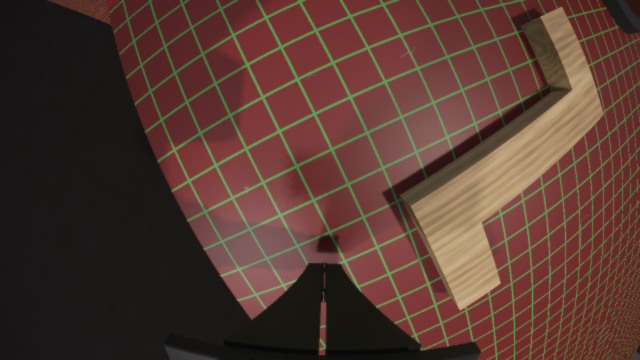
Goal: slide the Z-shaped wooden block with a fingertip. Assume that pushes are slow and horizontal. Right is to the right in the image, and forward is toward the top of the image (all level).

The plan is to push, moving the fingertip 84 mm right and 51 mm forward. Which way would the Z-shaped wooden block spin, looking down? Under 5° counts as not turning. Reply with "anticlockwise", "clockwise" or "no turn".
no turn

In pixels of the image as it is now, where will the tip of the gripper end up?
[486, 169]

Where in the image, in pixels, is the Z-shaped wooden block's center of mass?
[525, 148]

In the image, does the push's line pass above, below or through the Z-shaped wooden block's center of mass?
Through it
